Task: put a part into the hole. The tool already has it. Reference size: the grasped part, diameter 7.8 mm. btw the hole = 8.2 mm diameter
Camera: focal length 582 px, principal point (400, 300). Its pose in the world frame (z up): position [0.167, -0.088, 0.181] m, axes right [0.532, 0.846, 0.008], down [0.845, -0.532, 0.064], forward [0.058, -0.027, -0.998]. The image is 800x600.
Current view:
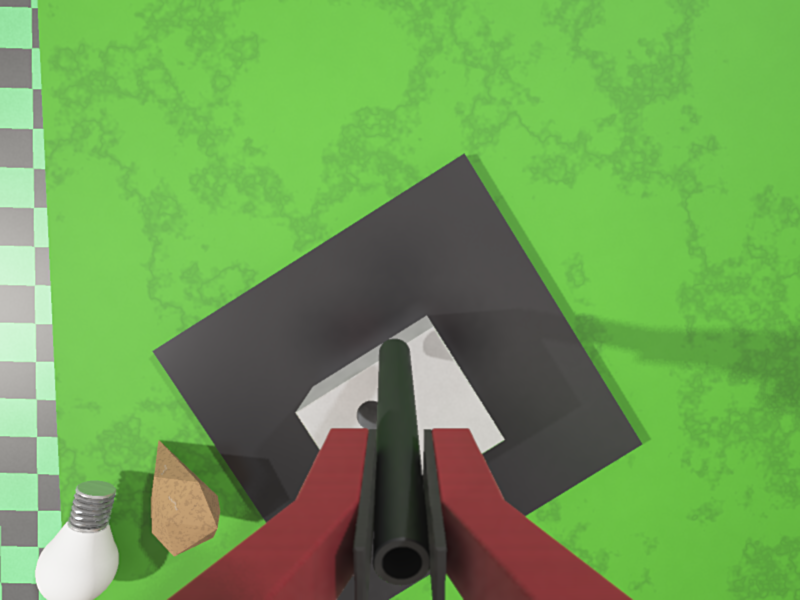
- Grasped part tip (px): (394, 353)
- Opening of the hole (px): (371, 415)
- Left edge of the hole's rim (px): (356, 415)
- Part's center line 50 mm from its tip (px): (398, 473)
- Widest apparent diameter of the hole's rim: 30 px
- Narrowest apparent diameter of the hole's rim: 30 px
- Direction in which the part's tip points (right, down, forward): [-0.02, -0.31, 0.95]
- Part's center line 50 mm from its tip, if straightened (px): (394, 401)
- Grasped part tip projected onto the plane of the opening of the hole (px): (394, 346)

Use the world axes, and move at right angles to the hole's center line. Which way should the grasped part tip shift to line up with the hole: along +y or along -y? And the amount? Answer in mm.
-y, 15.3 mm

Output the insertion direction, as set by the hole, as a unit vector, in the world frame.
[0.00, 0.00, -1.00]

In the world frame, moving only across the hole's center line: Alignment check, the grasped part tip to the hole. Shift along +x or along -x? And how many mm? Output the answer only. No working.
+x, 12.6 mm

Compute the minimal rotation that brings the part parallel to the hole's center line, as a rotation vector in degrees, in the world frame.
[-7, -13, 0]

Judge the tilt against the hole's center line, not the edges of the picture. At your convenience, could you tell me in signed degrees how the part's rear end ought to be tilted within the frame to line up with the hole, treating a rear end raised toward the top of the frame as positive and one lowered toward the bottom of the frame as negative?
+14°

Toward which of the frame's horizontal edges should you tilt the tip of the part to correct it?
Toward the bottom edge

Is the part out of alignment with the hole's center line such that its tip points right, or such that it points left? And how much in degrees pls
Left, 1°

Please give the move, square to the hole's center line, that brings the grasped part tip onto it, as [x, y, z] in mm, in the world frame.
[12.6, -15.3, 0.0]

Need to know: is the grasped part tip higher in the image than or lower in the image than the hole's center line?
Higher
